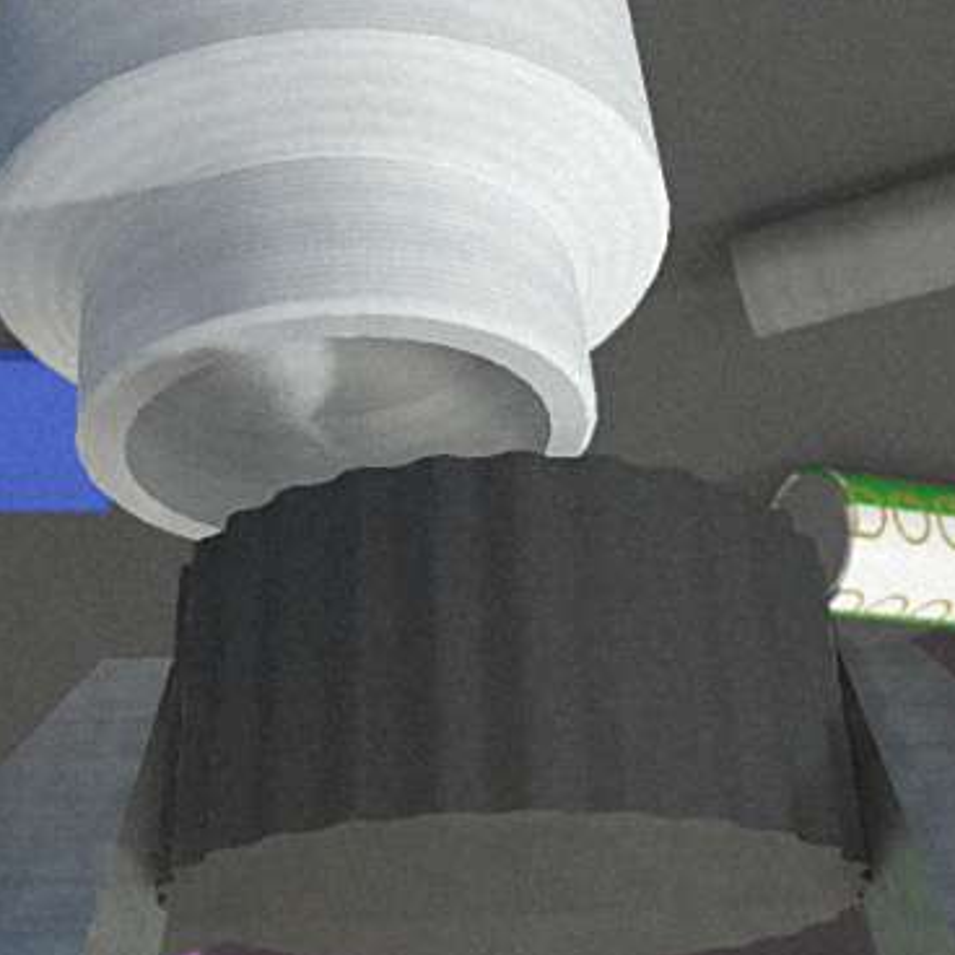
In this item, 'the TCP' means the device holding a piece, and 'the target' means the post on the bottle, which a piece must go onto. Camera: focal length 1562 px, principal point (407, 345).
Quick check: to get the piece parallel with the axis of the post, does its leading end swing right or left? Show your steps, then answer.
Leading end at (498, 598)
10 mm back along its center line: (504, 747)
If it were straight, that would be at (515, 747)
The difference has a component of 11.3 px left
At about 15.96 px/mm, that's 11.3 / 15.96 = 0.7 mm
Its tail end leans asin(0.7 / 10) = 4° that way, so its leading end points right
Answer: left
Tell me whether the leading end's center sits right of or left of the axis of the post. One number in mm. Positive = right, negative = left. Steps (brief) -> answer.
Leading end at (498, 598), post at (339, 450)
Gap along the axis ≈ 12.3 mm
Pushed straight on, it lands at (479, 434)
Its miss has a component of 140.3 px right
Scale that way ≈ 14.24 px/mm
Offset = 140.3 / 14.24 = 9.9 mm
Answer: 9.9
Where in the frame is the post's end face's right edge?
(587, 428)
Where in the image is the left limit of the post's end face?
(92, 472)
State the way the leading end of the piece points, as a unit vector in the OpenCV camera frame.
[-0.01, -0.85, 0.52]
